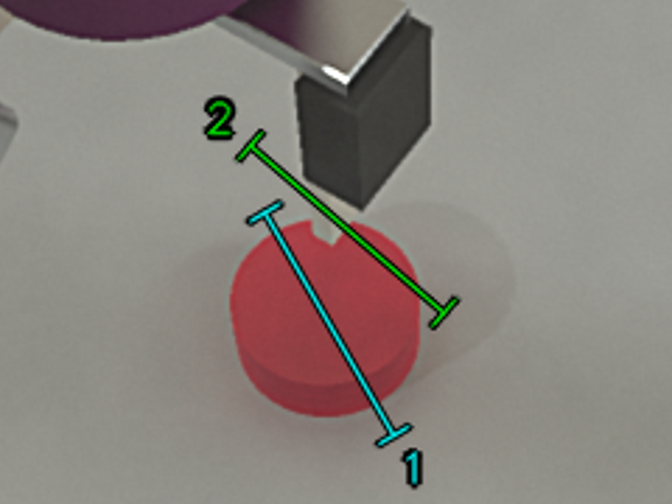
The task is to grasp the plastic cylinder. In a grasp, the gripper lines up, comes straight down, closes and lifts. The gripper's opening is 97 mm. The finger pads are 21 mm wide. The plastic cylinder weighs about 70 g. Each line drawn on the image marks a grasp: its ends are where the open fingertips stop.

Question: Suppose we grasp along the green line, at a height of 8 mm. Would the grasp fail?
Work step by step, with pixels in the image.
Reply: Open fingertips: (250, 145) and (444, 312)
Way in: clear.
The fingers overlap it by 16 mm from their tips.
They only catch its edge, so the first finger pushes it aside.
Answer: Yes
